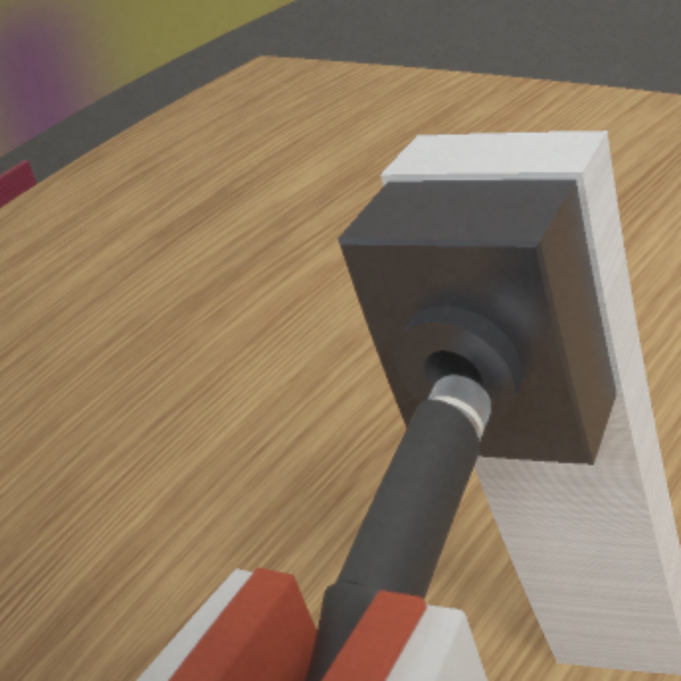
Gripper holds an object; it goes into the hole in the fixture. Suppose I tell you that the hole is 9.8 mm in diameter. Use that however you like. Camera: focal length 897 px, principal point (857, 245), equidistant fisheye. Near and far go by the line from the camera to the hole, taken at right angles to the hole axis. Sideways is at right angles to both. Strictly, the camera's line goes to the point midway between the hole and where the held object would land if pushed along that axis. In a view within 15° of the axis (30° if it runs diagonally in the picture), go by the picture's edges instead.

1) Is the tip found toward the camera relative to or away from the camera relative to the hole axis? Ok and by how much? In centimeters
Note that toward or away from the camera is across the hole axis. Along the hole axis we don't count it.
away, 0.03 cm
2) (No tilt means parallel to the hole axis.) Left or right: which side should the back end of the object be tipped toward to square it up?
Left
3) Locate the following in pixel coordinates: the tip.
(463, 398)
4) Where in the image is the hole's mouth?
(453, 376)
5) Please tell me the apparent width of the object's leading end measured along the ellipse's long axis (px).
59 px
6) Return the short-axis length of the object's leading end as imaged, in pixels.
40 px
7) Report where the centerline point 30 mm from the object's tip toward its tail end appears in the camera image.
(396, 552)
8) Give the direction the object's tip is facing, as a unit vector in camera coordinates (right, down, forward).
[-0.03, -0.53, 0.85]
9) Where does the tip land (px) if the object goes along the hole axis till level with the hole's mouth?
(469, 386)
